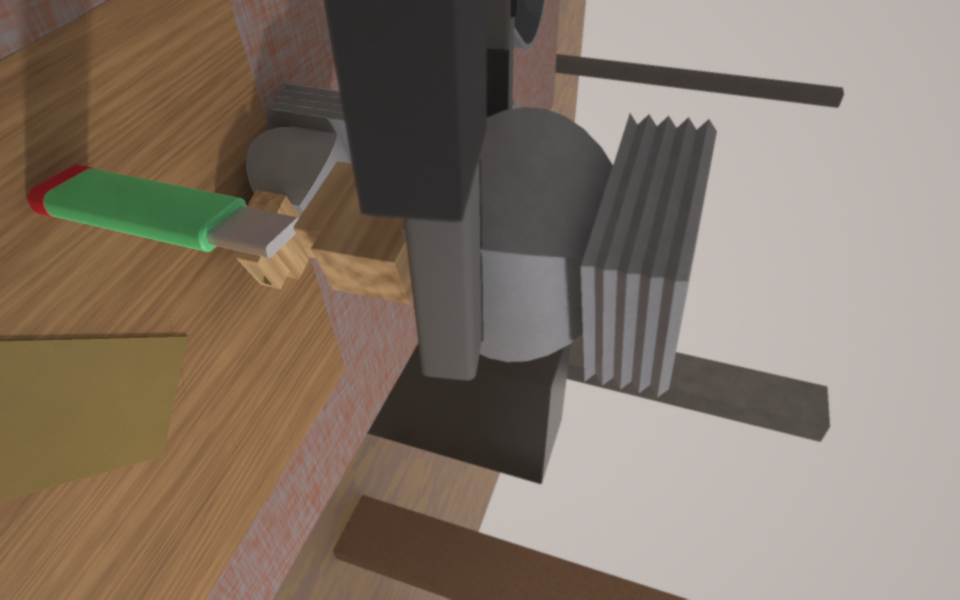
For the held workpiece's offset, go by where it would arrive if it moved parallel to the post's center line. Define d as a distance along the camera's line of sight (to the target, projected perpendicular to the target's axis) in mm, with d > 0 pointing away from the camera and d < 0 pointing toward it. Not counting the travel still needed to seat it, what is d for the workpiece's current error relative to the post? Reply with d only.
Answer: -11.4

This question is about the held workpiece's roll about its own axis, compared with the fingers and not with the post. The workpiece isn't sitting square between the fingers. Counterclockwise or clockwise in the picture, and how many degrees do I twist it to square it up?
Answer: Clockwise, 10°

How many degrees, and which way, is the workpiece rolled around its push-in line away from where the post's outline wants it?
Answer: 15° counterclockwise.

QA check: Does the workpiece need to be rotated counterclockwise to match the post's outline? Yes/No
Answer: No

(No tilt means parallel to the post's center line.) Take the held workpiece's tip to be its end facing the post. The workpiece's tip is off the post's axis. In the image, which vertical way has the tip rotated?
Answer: Down

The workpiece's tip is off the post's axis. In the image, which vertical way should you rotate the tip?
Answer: Up

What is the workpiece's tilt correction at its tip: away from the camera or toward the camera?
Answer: The tip needs 3° toward the camera.

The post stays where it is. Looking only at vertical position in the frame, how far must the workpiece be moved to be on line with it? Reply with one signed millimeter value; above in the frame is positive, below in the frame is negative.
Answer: -8.0 mm

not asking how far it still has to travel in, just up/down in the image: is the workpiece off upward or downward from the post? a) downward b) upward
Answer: b
